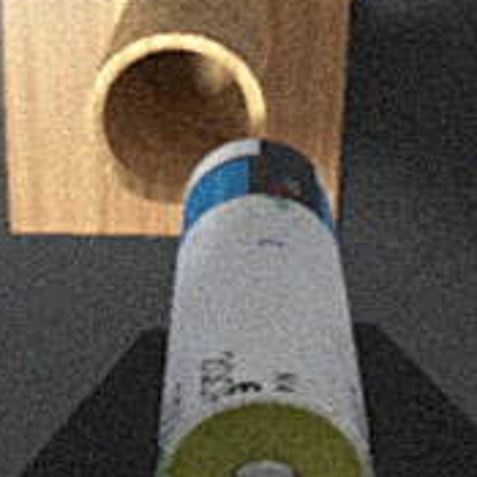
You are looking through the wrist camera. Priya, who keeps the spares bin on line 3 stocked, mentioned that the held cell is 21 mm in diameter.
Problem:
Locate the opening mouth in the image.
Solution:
(175, 121)
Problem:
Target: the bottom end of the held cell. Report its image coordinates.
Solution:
(256, 206)
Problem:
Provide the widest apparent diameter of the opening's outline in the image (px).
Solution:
150
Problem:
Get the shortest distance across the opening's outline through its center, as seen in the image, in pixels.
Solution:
140
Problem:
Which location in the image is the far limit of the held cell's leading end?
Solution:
(252, 272)
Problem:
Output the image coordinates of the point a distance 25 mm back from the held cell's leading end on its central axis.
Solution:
(259, 281)
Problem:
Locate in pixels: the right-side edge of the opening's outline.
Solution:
(250, 125)
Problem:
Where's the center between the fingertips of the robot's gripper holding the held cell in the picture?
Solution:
(260, 338)
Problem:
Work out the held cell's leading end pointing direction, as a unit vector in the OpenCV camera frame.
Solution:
[-0.01, -0.49, 0.87]
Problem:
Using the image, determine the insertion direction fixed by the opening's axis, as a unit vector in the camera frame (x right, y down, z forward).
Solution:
[-0.01, -0.49, 0.87]
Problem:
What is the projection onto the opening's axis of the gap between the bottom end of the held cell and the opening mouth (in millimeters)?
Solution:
19.1
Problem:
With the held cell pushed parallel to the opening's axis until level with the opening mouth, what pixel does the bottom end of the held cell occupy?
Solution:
(255, 160)
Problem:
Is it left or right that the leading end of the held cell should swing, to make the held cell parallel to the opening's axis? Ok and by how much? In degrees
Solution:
0.0°
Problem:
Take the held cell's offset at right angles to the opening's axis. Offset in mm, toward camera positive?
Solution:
-5.9 mm
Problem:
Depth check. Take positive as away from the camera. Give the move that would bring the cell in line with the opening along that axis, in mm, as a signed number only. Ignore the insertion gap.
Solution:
-5.9
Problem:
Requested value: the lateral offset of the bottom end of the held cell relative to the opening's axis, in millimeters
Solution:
14.2
